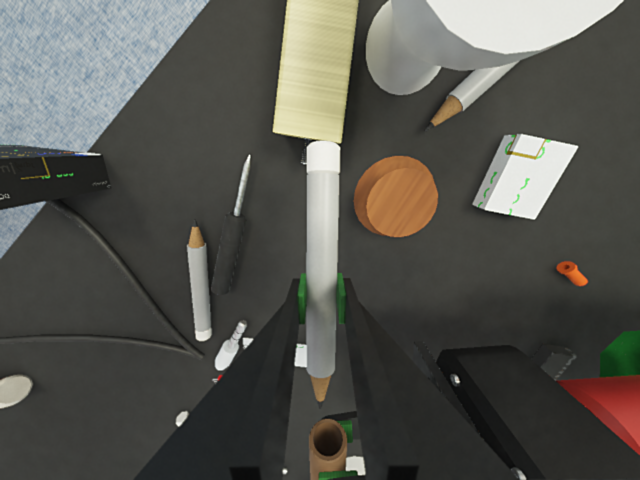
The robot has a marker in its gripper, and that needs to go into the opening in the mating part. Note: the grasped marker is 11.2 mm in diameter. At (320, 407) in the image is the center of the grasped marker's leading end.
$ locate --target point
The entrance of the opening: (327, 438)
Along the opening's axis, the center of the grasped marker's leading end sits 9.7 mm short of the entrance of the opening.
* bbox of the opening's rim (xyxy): [313, 422, 342, 456]
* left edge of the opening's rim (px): (313, 438)
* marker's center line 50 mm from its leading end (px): (321, 289)
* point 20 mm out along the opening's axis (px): (327, 400)
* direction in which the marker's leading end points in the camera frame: [-0.01, 0.99, 0.14]
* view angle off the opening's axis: 31°
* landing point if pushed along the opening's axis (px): (320, 424)

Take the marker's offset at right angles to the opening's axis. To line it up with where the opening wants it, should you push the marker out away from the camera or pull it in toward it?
Pull in

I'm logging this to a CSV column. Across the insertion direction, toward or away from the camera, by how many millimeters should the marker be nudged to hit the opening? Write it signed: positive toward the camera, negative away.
5

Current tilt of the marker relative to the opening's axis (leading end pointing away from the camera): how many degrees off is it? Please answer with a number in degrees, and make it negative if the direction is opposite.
-9

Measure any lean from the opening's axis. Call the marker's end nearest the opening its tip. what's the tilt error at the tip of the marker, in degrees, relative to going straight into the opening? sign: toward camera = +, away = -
+9°

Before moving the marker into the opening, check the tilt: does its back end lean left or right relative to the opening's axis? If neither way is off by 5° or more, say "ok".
ok
